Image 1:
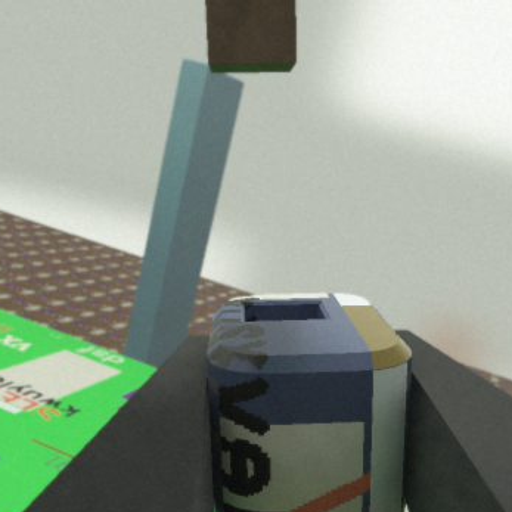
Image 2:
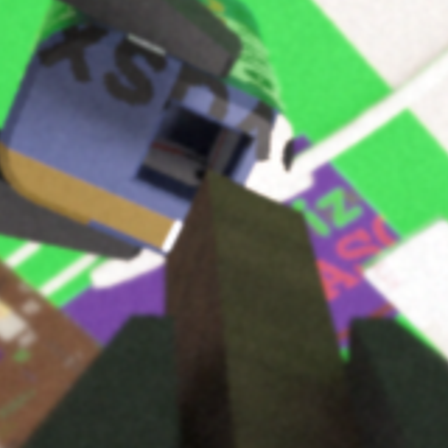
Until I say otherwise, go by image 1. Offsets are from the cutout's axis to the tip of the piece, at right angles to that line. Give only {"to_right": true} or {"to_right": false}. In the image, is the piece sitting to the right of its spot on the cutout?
{"to_right": false}
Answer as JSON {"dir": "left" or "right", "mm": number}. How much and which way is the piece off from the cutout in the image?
{"dir": "left", "mm": 4.2}
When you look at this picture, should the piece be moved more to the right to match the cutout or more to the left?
right
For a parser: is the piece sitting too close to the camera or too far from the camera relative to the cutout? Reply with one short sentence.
It is too far from the camera.
